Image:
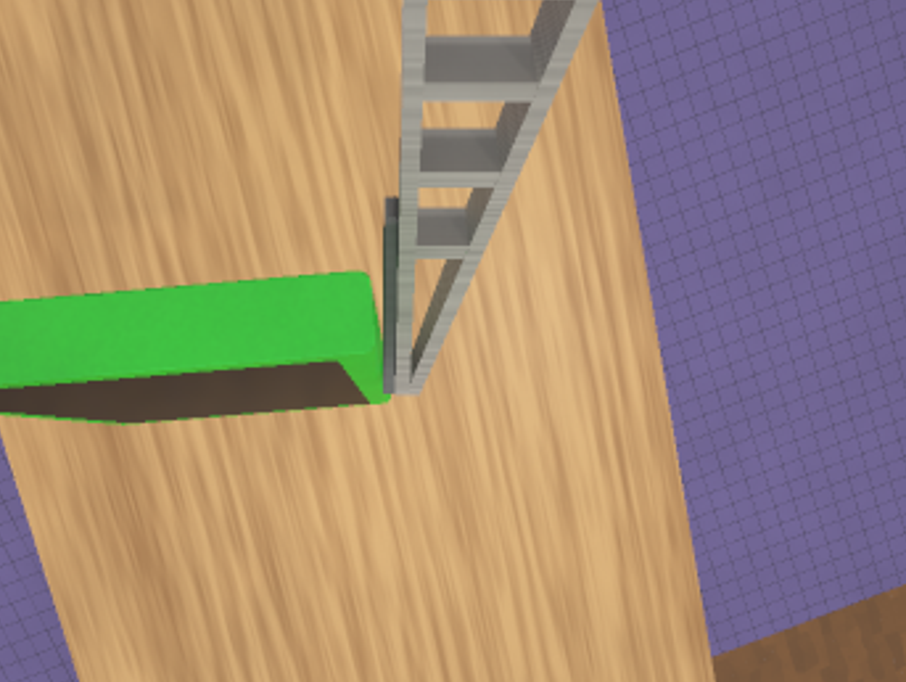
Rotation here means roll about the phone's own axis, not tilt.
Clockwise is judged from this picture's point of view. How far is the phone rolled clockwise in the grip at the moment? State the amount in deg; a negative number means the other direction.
-5

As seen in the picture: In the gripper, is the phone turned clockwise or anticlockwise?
anticlockwise
